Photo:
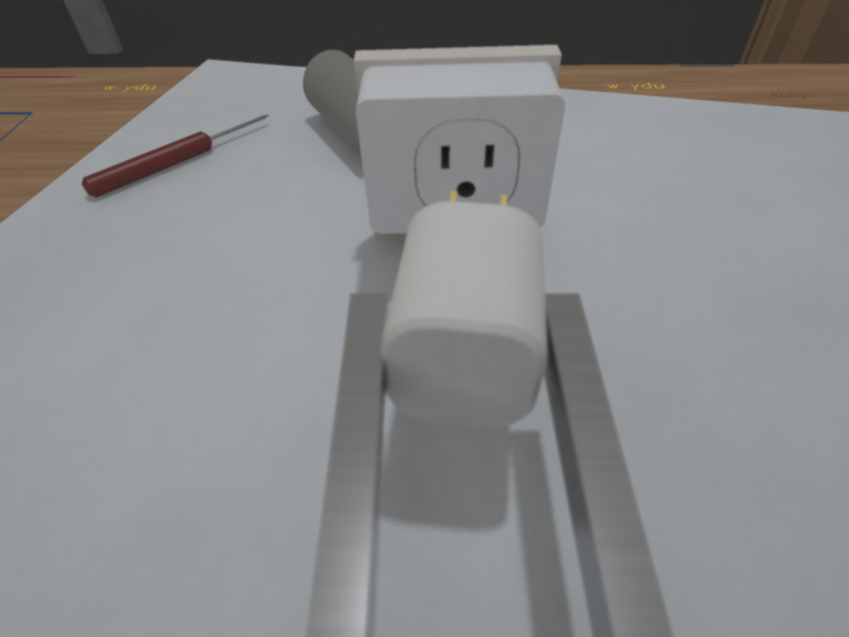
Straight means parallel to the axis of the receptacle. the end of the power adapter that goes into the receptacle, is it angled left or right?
right
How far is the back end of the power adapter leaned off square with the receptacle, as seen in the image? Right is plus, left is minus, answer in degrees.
-7°
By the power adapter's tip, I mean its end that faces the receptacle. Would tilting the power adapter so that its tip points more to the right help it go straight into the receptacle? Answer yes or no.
no
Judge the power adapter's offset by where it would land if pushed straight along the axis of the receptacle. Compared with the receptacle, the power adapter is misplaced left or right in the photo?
Right
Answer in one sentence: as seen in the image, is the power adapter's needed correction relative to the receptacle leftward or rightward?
Its needed correction is leftward.
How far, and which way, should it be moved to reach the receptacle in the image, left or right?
1.5 mm left
